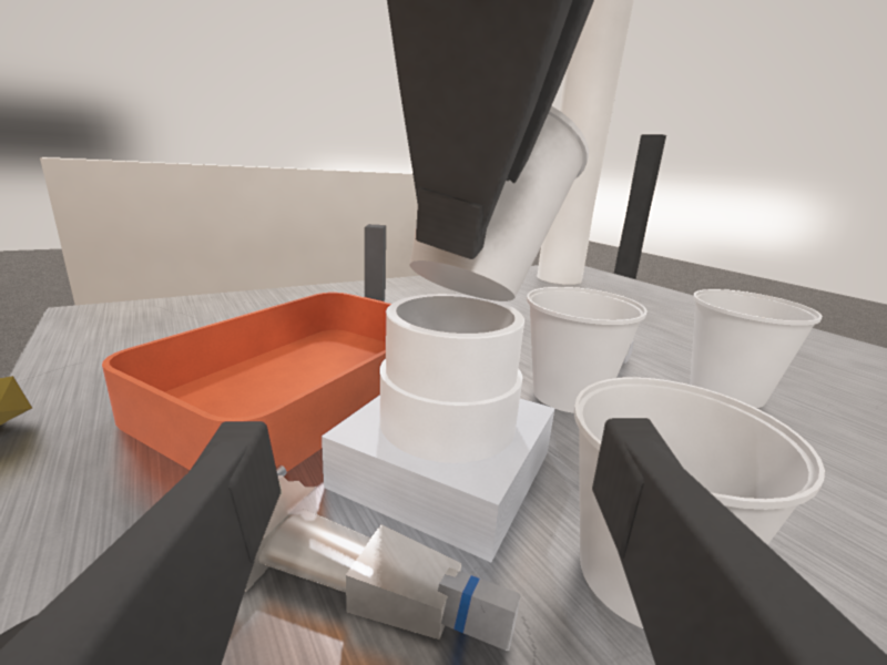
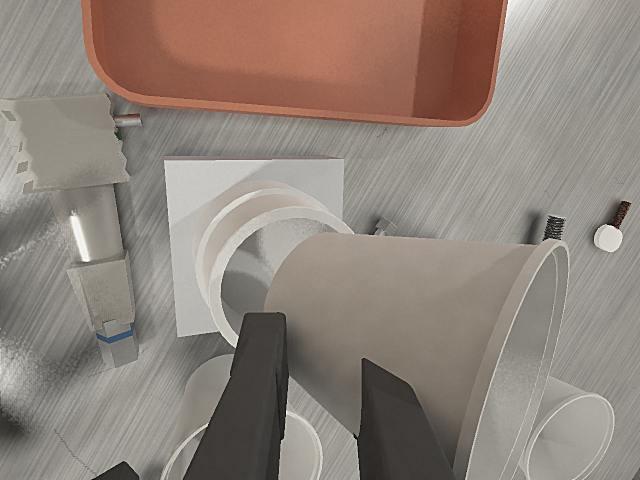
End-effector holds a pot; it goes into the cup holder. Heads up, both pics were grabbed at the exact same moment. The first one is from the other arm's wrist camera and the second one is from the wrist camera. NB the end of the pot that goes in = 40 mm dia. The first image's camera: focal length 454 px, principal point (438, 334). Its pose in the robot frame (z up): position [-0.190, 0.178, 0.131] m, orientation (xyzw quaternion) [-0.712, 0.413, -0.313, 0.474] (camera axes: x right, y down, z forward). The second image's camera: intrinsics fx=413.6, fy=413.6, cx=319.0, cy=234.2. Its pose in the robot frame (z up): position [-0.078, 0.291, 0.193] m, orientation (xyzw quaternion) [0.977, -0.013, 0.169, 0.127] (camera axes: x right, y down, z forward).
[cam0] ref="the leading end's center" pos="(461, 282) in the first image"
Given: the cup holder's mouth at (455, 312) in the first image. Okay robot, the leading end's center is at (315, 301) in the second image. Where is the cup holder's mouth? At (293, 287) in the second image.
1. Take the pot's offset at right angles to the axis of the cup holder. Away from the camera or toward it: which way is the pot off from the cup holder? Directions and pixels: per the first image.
away

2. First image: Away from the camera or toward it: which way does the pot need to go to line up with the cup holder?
toward

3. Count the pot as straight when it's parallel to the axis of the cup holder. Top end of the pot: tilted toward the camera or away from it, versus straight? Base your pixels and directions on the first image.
Away

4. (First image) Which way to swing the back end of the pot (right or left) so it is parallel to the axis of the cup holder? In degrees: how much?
14° left

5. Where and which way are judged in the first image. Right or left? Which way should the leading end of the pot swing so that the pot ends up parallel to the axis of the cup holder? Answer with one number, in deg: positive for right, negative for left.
14
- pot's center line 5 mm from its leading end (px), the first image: (465, 269)
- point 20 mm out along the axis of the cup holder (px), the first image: (459, 258)
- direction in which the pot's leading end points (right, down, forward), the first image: [-0.31, 0.95, -0.09]
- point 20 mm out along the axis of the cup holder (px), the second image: (315, 315)
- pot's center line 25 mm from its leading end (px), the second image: (391, 333)
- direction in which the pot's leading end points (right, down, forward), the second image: [-0.76, -0.21, 0.62]
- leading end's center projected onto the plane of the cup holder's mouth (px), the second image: (303, 287)
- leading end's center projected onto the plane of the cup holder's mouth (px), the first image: (459, 310)
